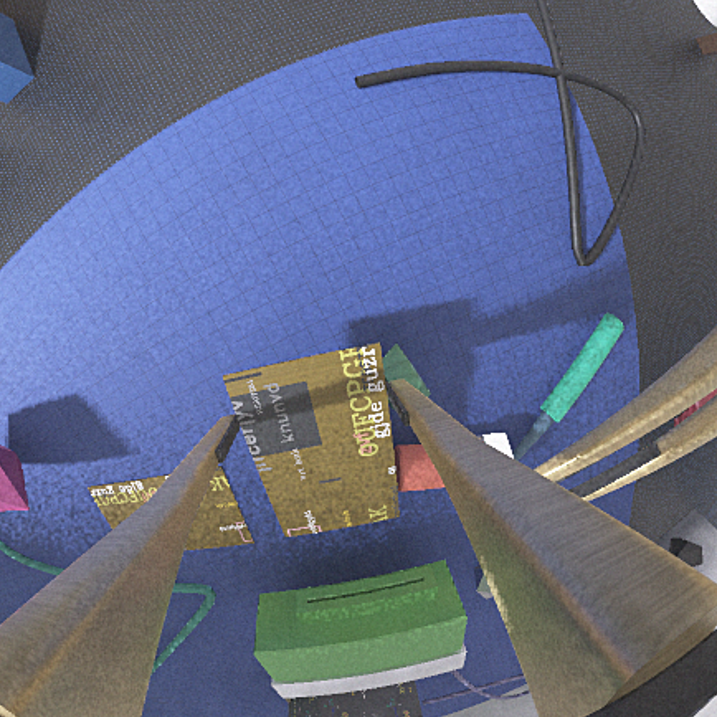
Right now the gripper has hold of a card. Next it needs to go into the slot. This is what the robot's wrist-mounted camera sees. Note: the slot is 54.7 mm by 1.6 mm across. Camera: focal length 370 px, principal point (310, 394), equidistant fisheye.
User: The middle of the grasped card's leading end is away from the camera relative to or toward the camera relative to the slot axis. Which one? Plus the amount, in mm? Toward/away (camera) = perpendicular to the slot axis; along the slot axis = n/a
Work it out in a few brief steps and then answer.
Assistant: Tip at (342, 527), slot at (365, 591)
Gap along the axis ≈ 27.0 mm
Pushed straight in, it lands at (351, 563)
Its miss has a component of 30.0 px away from the camera
Scale that way ≈ 1.55 px/mm
Offset = 30.0 / 1.55 = 19.4 mm
Answer: away, 19.4 mm
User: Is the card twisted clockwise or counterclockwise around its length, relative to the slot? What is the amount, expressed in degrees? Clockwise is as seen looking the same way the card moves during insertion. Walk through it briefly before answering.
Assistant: Across its tip, its midline runs from (288, 536) to (396, 516)
Matched to the slot, that would run from (288, 537) to (396, 516)
So it's rolled about 1° clockwise
Answer: clockwise, 1 degree
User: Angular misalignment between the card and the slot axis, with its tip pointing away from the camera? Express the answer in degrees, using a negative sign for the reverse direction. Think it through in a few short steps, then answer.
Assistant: If it were straight, the card would be seen about 46° from end-on
It's seen about 40° from end-on
Its back end leans 46 - 40 = 6° toward the camera, so its tip points away from the camera
Answer: 6
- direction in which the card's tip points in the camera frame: [0.21, 0.85, 0.48]
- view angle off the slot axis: 36 degrees
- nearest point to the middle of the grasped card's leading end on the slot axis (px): (357, 555)
